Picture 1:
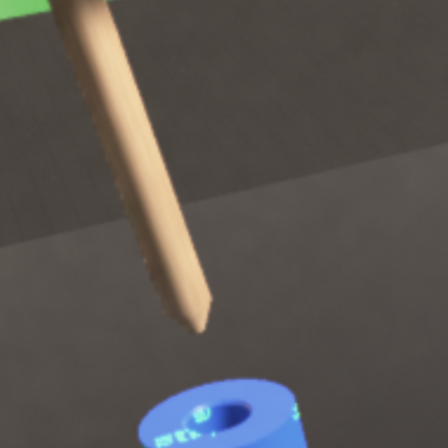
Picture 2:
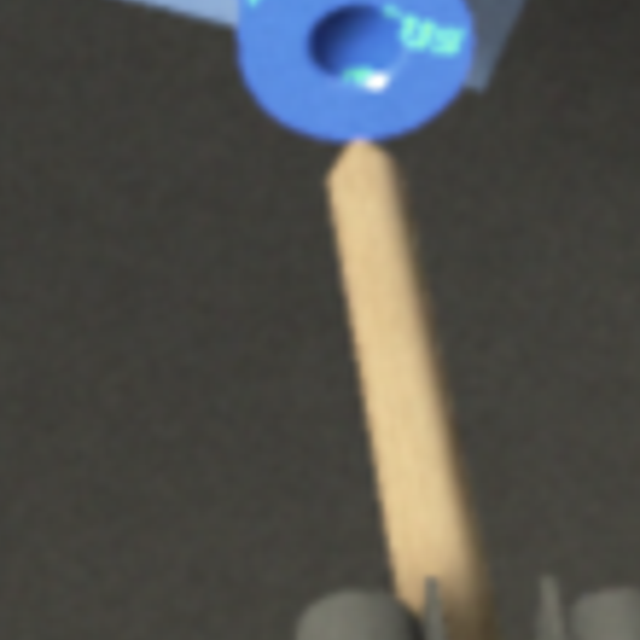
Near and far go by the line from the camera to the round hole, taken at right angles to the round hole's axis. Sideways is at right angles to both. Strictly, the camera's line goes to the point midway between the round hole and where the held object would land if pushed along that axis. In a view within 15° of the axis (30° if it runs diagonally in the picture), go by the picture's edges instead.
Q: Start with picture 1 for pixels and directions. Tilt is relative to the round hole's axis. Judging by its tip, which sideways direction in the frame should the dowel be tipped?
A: Left

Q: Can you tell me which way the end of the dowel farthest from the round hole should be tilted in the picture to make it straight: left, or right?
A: Right

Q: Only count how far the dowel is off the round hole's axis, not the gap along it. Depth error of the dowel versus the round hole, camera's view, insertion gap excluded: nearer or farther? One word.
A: farther

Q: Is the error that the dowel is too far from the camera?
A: Yes

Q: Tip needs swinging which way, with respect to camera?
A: Away from the camera.

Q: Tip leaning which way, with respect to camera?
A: Toward the camera.
